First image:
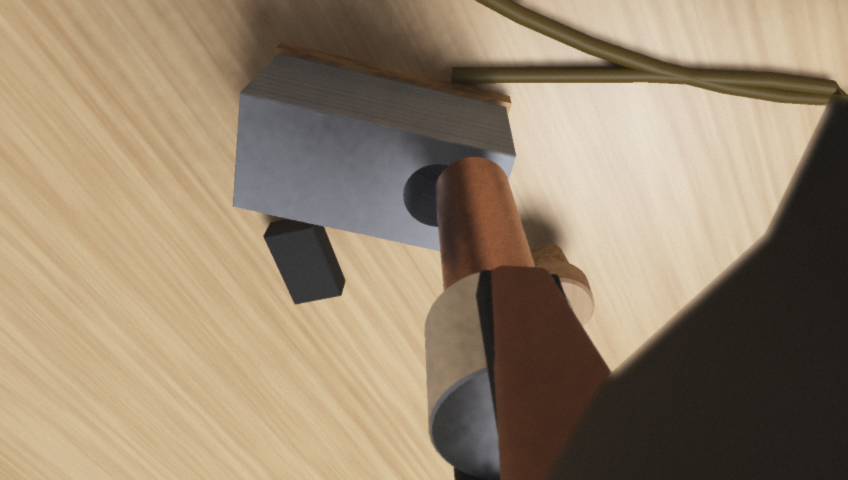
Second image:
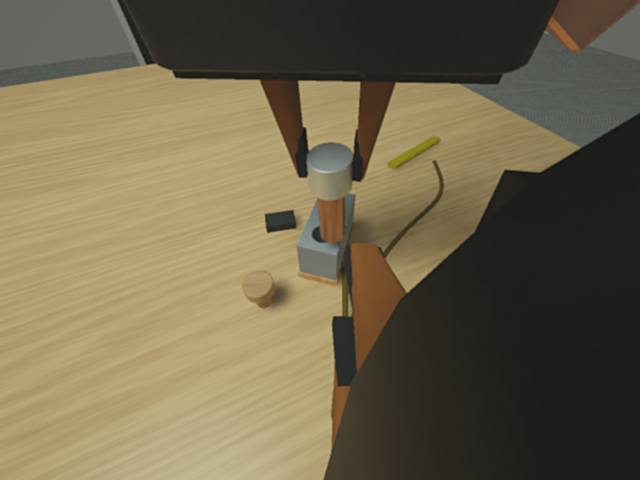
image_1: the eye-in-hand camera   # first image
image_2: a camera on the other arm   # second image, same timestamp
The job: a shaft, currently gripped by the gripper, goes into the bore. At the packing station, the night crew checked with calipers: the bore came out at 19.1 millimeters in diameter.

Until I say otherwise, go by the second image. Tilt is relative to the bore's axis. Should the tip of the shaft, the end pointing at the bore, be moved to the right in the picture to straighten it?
No
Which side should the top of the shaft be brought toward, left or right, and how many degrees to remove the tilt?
Right, 2°
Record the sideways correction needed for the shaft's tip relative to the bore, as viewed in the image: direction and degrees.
Left, 2°
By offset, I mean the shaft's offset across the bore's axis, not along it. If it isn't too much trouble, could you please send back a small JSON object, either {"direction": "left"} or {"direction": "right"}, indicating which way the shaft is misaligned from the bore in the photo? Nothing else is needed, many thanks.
{"direction": "right"}
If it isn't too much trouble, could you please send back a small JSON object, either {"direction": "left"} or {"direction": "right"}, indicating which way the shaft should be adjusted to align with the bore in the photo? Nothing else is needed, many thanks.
{"direction": "left"}
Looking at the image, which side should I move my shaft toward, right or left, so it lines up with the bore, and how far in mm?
Left, 7.5 mm
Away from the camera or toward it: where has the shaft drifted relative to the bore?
Toward it
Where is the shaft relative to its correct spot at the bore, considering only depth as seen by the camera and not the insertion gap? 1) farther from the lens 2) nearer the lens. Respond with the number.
2
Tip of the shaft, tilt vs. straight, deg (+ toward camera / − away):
-4°
